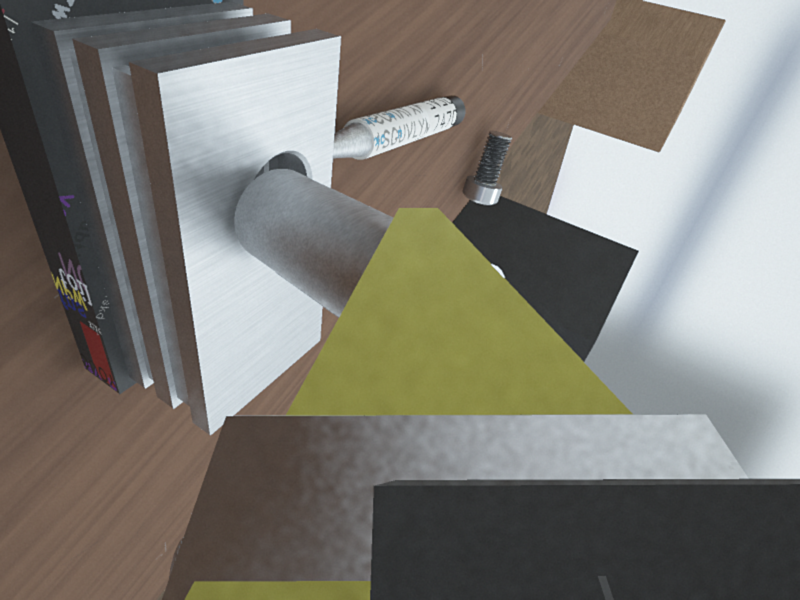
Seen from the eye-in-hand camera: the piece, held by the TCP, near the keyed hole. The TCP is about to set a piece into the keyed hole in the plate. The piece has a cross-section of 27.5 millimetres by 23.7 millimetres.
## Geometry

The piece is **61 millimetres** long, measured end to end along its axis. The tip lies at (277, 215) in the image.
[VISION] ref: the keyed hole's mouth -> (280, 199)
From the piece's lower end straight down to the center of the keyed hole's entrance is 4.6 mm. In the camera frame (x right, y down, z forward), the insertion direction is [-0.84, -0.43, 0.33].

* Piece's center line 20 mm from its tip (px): (326, 243)
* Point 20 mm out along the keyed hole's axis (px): (342, 228)
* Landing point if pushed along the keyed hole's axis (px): (264, 208)
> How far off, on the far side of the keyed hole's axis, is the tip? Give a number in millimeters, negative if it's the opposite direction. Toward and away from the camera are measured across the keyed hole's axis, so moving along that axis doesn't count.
-4.8
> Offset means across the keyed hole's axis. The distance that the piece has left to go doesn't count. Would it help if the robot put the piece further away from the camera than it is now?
Yes
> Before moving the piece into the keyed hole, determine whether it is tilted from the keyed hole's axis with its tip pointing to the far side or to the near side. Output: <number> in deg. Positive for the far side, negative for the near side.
18
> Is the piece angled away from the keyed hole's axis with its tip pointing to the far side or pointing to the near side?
Far side
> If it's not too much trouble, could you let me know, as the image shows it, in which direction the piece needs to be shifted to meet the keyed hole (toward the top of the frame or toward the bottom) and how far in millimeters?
Toward the top of the frame, 4.0 mm
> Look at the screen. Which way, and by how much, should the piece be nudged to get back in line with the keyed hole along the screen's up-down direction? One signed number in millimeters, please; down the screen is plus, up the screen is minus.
-4.0 mm
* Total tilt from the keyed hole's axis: 18 deg
